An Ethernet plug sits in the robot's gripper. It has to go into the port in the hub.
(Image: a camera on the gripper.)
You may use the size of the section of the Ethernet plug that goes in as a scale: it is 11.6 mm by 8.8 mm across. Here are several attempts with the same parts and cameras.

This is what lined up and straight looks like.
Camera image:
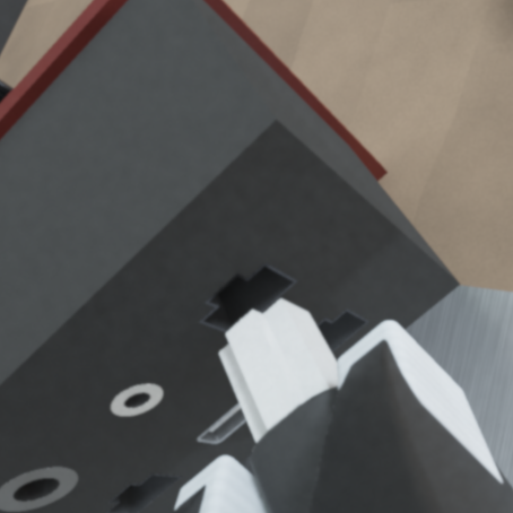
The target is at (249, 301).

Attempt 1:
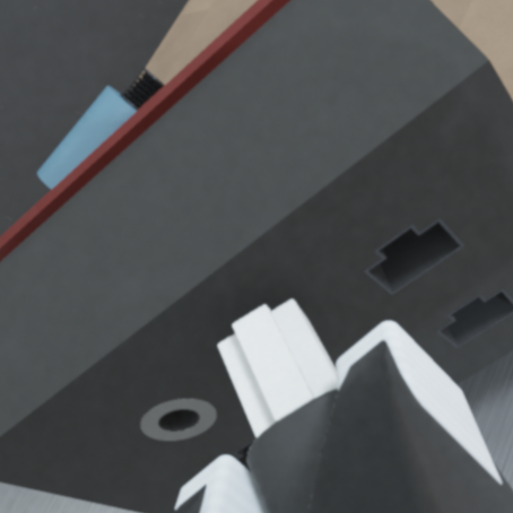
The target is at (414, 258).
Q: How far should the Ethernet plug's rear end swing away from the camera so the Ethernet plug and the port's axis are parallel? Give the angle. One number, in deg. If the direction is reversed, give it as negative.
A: -6
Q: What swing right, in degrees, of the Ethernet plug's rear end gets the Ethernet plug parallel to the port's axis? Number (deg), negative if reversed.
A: -10
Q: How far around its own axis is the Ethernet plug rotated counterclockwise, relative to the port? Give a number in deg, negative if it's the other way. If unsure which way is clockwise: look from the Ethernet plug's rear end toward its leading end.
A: -17

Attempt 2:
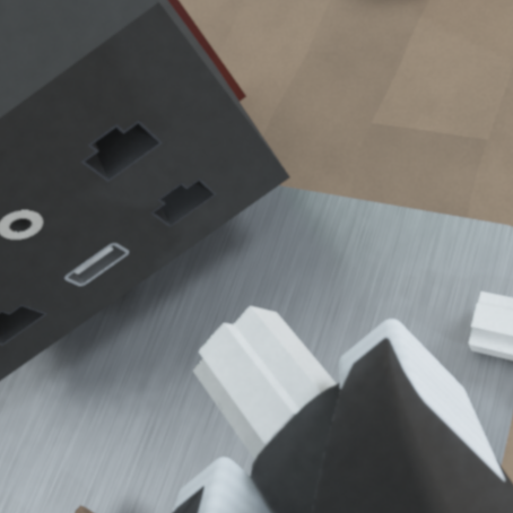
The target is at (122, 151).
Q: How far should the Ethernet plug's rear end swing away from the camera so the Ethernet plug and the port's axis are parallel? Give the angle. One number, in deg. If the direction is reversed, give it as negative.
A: 3
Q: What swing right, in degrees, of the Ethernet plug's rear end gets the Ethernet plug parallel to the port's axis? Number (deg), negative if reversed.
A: -9
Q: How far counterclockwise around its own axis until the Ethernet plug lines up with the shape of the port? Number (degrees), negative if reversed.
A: -11
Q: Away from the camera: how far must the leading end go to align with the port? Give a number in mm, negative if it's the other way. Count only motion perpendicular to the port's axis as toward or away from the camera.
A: 10.0
